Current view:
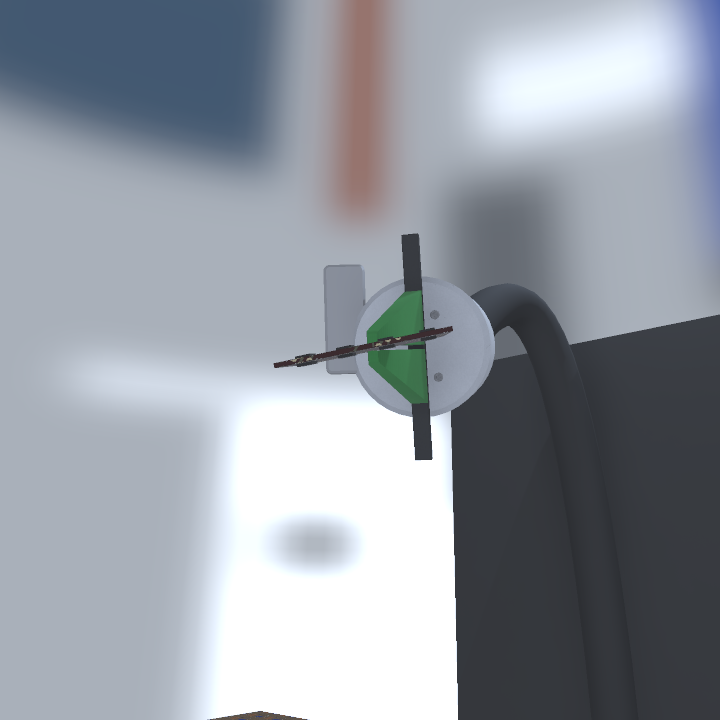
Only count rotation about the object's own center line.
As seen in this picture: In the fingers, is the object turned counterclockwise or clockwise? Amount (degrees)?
8° counterclockwise
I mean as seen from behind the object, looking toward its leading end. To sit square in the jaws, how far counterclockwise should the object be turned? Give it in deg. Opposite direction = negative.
8
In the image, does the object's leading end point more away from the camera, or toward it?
Toward
